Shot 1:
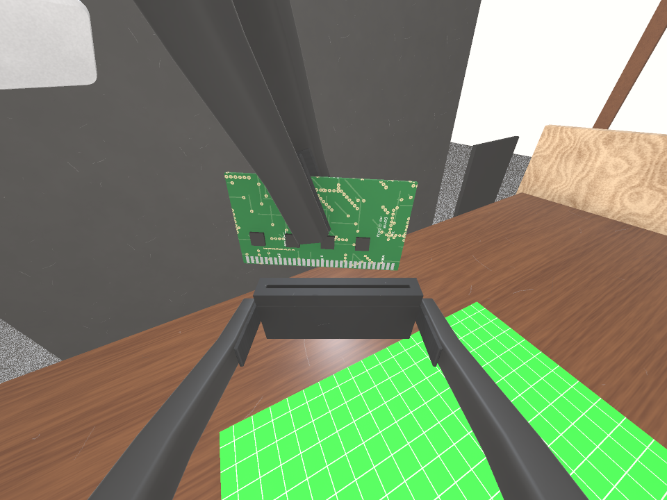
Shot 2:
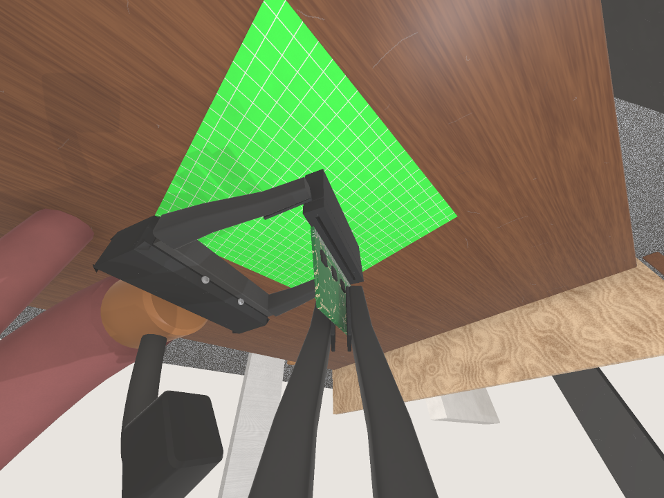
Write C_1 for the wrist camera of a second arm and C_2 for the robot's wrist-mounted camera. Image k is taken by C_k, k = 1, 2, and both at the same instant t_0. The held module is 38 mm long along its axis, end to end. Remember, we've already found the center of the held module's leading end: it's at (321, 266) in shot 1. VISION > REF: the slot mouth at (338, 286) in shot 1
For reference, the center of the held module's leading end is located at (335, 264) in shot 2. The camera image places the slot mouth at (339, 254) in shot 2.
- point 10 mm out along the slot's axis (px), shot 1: (338, 270)
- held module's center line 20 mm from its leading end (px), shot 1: (321, 224)
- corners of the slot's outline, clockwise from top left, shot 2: (316, 218), (319, 217), (355, 279), (353, 279)
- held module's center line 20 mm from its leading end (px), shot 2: (340, 296)
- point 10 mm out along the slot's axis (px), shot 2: (340, 267)
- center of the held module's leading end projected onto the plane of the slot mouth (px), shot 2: (334, 247)
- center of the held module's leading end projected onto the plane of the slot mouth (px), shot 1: (322, 286)
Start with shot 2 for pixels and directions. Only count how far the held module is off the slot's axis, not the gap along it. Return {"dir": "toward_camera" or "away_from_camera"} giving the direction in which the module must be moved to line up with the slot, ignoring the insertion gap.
{"dir": "away_from_camera"}
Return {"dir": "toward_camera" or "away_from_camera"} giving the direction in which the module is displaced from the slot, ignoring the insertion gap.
{"dir": "toward_camera"}
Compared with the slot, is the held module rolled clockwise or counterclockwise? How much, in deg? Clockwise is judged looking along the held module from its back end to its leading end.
1 degree clockwise
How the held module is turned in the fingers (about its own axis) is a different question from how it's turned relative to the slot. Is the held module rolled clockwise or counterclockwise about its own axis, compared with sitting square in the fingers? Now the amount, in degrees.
18 degrees counterclockwise
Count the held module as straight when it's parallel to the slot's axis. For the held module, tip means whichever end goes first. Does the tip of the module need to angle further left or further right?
Further right
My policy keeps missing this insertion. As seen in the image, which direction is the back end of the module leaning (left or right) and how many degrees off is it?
Right, 4 degrees
